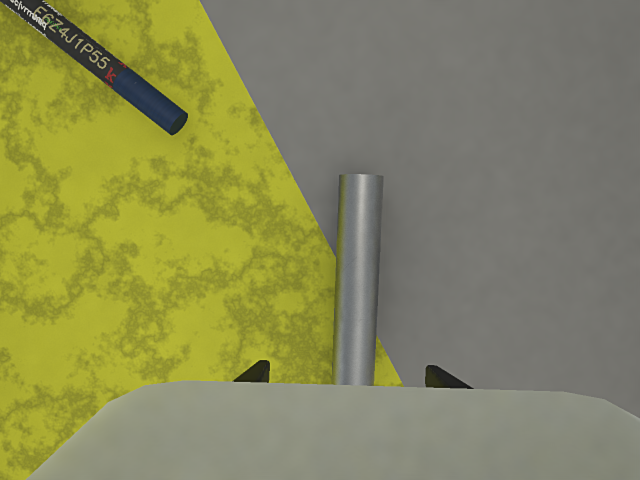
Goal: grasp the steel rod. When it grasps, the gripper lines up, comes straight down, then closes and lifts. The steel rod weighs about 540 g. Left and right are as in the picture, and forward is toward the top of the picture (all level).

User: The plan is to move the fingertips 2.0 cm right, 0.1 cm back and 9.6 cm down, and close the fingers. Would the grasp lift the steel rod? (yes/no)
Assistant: no
